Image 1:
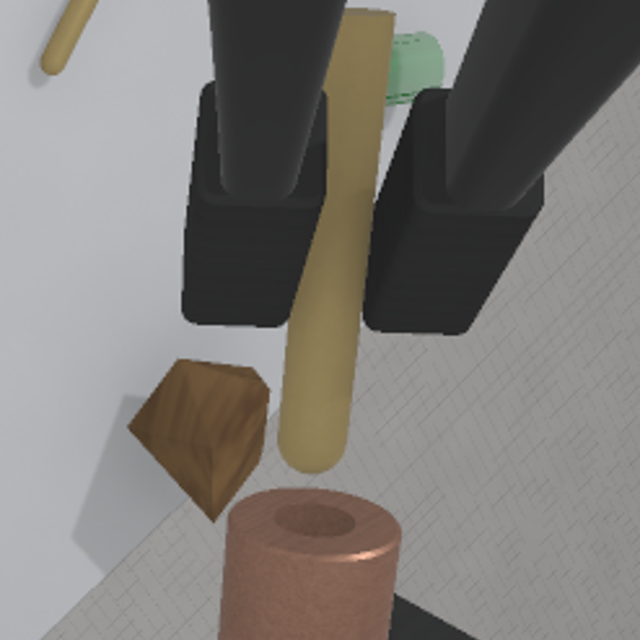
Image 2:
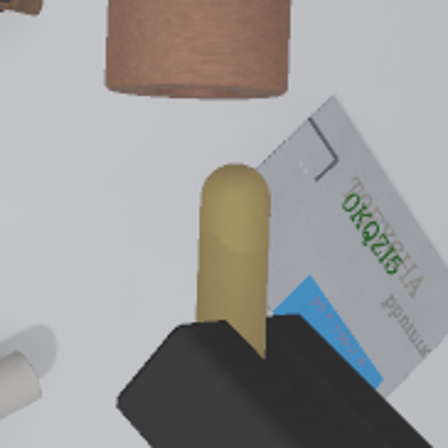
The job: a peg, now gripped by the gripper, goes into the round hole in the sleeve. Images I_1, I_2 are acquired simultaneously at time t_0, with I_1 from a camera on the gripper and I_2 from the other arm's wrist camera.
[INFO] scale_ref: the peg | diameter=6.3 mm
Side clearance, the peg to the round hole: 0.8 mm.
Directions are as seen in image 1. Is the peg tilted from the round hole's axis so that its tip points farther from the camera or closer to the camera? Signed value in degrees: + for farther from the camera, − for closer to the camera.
0
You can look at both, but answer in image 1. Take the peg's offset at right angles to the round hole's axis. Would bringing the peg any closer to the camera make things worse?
Yes
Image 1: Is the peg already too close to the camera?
Yes
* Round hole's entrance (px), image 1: [314, 519]
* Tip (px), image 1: [308, 471]
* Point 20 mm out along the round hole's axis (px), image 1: [336, 315]
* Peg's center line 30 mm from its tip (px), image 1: [343, 134]
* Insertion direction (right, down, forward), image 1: [-0.03, 0.90, 0.43]
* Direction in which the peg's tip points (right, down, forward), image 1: [-0.03, 0.90, 0.43]
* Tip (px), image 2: [236, 164]
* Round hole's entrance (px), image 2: [195, 92]
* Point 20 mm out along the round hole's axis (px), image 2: [186, 311]
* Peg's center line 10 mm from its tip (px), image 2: [232, 274]
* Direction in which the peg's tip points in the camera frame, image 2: [0.04, -1.00, 0.02]
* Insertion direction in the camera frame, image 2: [0.04, -1.00, 0.02]
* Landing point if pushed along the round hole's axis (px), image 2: [239, 93]
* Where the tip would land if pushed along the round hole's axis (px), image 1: [302, 535]
